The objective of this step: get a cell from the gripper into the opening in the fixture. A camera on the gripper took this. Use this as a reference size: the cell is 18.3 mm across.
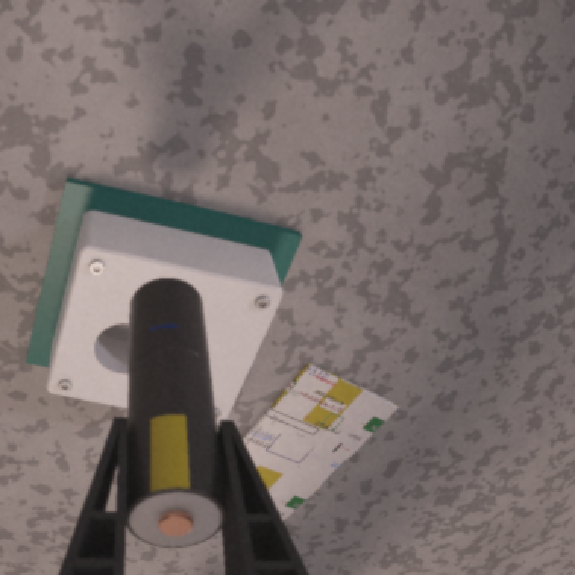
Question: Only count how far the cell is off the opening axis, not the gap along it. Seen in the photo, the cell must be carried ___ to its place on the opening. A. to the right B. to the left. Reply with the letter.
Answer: B
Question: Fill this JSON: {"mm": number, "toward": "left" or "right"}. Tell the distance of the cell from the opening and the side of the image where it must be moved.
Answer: {"mm": 11.4, "toward": "left"}
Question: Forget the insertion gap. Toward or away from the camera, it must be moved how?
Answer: Away from the camera
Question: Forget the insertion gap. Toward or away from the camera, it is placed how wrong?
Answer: Too much toward the camera
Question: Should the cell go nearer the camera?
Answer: No
